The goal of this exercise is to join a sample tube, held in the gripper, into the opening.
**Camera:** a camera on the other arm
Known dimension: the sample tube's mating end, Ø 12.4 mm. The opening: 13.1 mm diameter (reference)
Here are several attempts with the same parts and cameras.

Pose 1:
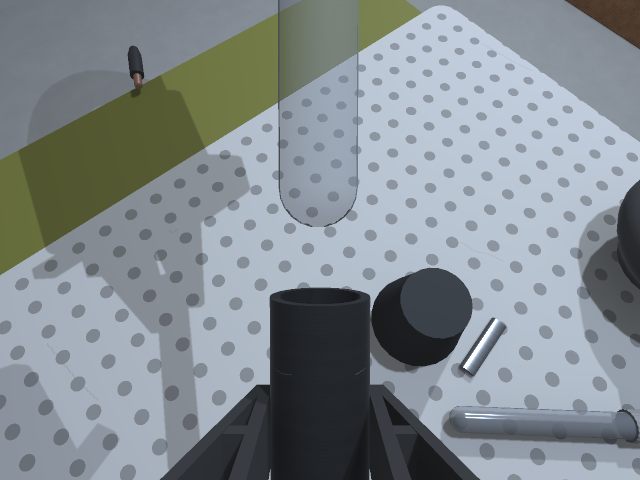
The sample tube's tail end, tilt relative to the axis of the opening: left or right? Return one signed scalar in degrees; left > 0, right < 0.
0
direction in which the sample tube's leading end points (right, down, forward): [0.00, 1.00, 0.04]

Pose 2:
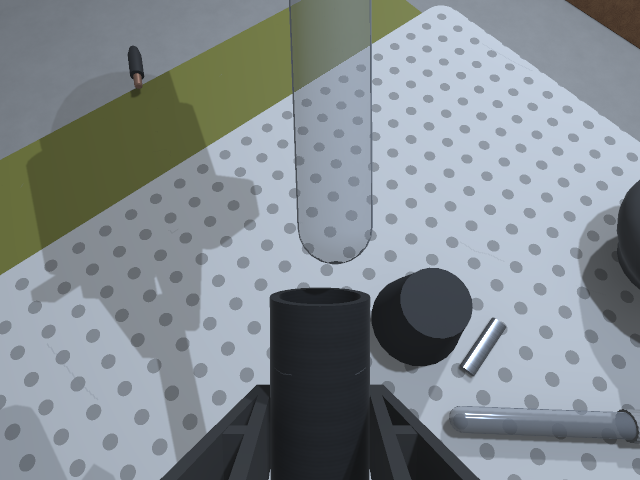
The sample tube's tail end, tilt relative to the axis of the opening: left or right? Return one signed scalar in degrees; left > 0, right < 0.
+1
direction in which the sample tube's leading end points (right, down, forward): [0.03, 0.99, 0.16]

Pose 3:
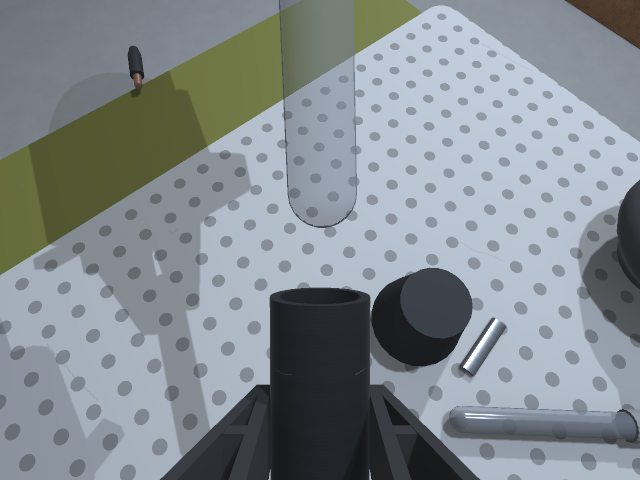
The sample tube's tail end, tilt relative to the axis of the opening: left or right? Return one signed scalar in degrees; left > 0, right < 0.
+2
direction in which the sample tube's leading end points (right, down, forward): [0.03, 0.99, 0.14]

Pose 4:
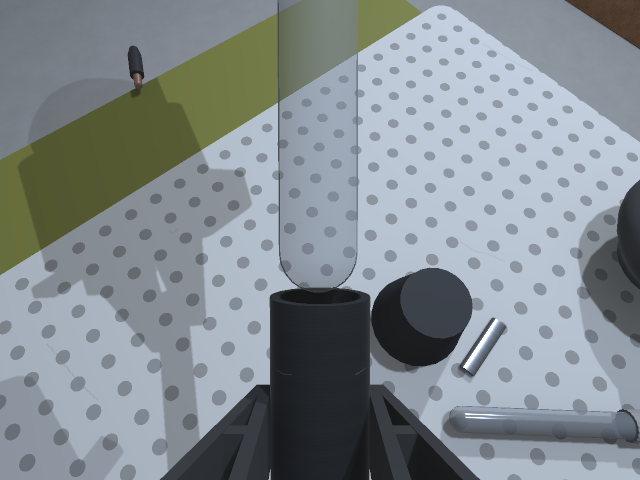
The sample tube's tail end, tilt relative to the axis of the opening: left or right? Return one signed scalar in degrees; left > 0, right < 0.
0
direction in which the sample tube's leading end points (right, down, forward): [0.00, 1.00, 0.04]

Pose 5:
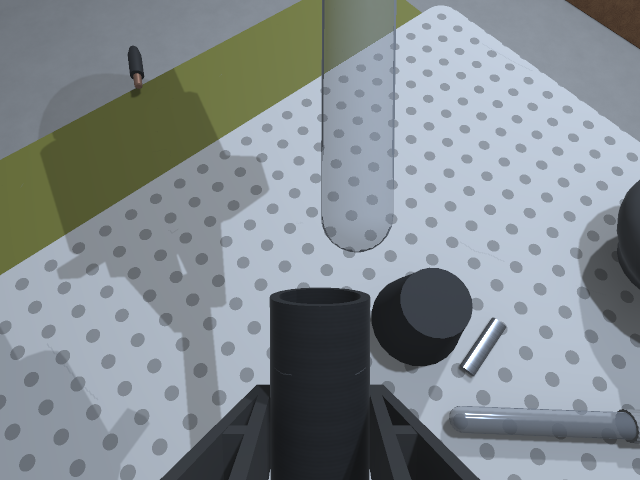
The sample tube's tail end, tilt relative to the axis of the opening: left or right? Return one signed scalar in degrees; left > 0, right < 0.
0
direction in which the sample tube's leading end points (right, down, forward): [-0.01, 1.00, 0.04]

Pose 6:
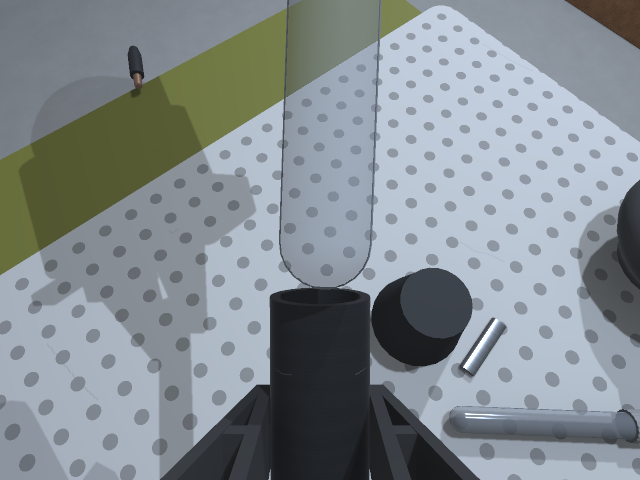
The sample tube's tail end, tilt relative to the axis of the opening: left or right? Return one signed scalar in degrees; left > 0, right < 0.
-2
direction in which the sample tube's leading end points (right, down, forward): [-0.04, 1.00, 0.02]

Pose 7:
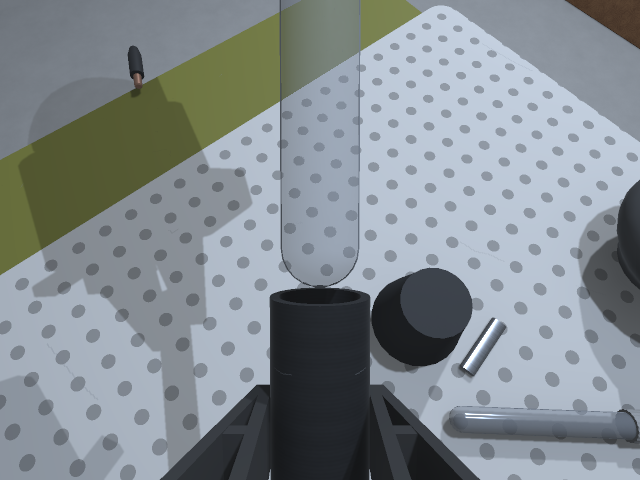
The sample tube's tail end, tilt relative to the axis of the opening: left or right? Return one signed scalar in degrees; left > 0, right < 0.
0
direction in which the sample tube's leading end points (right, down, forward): [0.00, 1.00, 0.04]

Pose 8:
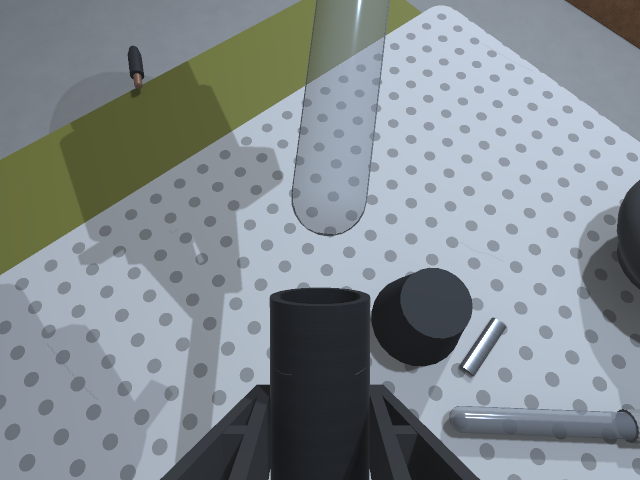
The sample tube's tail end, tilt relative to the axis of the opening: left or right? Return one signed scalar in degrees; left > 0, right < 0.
-7
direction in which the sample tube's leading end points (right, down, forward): [-0.12, 0.99, -0.09]
